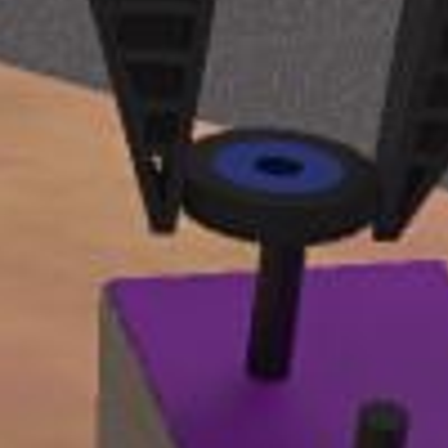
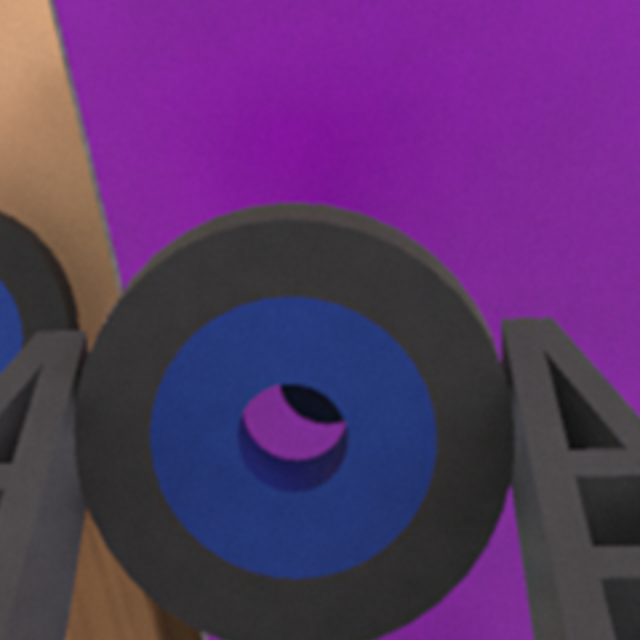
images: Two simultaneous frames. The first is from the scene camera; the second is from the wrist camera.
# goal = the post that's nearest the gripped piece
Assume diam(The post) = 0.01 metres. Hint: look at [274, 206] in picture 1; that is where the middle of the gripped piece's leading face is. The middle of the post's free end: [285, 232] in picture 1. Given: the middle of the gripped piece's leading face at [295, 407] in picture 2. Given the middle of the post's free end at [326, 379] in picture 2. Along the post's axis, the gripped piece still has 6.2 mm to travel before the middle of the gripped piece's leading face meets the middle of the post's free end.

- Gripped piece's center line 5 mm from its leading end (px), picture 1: [276, 184]
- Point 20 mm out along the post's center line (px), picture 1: [296, 149]
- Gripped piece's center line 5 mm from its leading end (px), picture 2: [294, 424]
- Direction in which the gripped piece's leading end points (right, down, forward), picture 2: [0.06, -0.05, 1.00]
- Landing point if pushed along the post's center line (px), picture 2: [297, 381]
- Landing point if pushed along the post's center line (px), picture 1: [271, 232]
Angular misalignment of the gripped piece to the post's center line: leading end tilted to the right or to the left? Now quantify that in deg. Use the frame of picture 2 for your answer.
Right, 1°
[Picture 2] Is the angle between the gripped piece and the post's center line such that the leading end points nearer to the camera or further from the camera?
Further
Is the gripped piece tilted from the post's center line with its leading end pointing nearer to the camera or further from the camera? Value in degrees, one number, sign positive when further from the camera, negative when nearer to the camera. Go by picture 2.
7
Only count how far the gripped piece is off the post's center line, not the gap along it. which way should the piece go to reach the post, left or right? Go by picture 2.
right
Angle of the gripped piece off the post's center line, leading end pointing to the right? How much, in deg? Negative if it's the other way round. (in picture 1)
2
